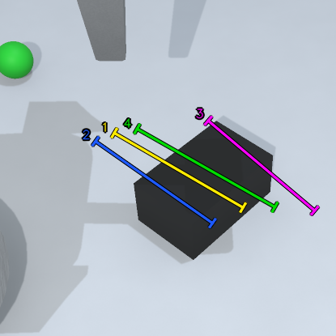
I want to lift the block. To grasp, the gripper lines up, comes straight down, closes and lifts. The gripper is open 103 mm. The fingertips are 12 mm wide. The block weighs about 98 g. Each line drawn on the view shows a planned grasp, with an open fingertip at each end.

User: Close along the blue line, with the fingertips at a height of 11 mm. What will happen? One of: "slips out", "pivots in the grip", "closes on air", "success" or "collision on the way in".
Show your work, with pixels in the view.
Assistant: Open fingertips: [95, 141] and [212, 223]
Way in: a finger hits the block at [218, 193].
Answer: collision on the way in
